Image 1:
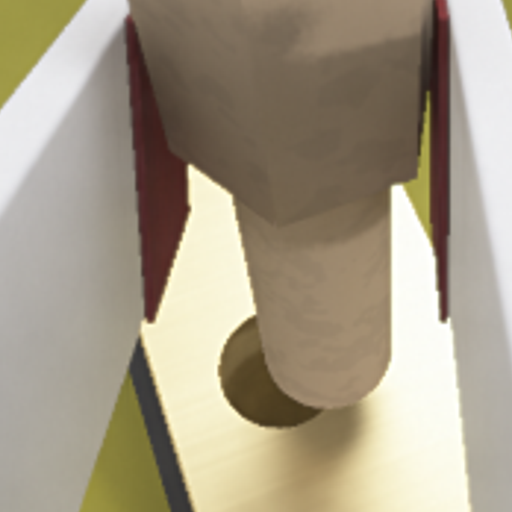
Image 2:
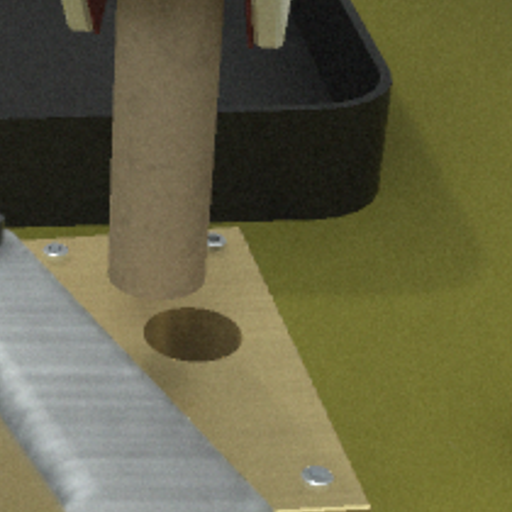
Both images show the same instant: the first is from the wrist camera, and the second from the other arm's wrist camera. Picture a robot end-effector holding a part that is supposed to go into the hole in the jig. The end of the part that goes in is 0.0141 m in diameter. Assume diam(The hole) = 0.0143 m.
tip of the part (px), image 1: (328, 344)
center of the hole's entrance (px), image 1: (280, 366)
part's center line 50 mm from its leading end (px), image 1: (301, 91)
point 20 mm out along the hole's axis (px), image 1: (266, 292)
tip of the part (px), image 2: (156, 274)
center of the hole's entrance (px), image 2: (192, 334)
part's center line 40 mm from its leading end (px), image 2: (168, 24)
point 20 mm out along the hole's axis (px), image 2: (200, 217)
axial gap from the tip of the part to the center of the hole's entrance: 9 mm
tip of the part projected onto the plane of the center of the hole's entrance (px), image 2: (153, 324)
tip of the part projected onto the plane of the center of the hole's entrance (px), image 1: (331, 375)
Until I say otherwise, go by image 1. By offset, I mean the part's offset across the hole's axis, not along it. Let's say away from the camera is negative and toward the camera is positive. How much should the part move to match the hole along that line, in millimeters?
-2 mm
